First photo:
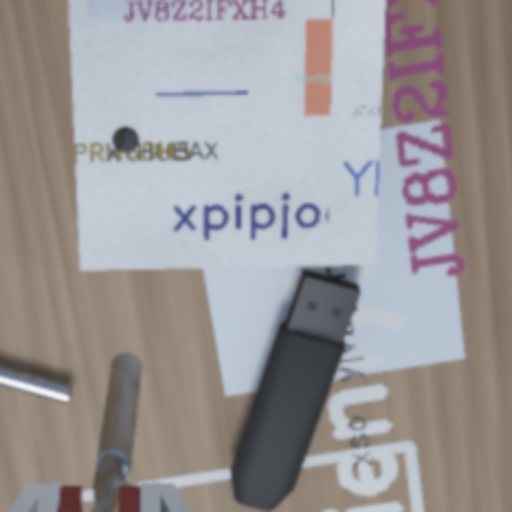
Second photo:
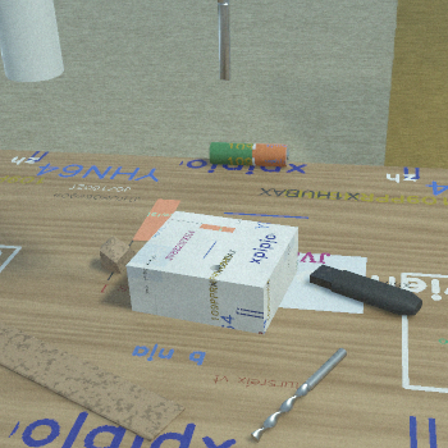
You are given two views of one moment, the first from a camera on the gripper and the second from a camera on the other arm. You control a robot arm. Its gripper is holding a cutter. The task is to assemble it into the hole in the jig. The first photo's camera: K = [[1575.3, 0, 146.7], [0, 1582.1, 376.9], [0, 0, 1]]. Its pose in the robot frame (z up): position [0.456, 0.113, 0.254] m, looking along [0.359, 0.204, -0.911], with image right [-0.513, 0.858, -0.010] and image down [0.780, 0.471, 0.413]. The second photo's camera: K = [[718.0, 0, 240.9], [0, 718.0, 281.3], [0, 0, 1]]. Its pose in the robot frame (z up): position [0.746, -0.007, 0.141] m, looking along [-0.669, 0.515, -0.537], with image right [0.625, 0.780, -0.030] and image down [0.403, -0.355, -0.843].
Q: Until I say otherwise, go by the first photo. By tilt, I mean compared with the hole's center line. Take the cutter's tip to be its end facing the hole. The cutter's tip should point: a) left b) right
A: a
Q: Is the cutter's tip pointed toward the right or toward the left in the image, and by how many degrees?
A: Toward the right, 2°
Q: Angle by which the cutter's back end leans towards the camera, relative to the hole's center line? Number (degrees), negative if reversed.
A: -2
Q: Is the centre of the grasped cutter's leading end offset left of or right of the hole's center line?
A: right
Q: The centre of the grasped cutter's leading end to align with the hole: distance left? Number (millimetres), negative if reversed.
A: 2
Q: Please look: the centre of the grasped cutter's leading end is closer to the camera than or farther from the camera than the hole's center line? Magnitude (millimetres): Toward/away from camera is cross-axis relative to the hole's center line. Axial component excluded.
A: 7 mm farther
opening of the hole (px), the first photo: (125, 139)
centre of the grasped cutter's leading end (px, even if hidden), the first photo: (126, 365)
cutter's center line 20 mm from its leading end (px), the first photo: (117, 436)
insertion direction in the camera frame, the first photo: [0.01, -0.41, 0.91]
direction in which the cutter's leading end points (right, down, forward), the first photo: [0.05, -0.44, 0.89]
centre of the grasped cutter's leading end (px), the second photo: (225, 79)
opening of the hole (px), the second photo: (215, 267)
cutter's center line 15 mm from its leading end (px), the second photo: (224, 38)
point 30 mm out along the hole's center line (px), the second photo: (212, 206)
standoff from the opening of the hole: 83 mm
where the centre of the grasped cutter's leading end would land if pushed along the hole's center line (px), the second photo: (233, 268)
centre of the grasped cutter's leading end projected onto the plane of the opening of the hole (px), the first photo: (136, 180)
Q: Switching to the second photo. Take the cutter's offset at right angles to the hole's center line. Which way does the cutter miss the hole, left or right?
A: right
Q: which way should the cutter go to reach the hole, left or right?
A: left
